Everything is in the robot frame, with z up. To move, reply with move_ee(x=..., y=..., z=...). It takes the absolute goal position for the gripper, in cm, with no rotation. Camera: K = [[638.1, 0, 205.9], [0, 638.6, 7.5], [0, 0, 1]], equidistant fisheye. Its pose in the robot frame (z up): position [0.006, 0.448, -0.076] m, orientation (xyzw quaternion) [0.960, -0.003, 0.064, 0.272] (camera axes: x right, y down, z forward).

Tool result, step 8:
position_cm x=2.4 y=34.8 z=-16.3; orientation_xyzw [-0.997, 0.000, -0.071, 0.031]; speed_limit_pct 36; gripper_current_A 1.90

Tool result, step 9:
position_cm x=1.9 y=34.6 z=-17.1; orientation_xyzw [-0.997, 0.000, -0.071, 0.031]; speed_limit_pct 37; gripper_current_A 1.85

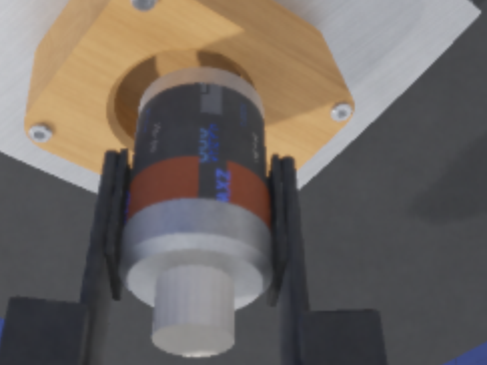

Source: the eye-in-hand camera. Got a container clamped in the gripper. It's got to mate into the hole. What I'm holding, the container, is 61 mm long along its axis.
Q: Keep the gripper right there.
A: move_ee(x=1.9, y=34.6, z=-17.1)
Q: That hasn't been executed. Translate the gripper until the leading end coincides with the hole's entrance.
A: move_ee(x=1.4, y=34.4, z=-17.3)
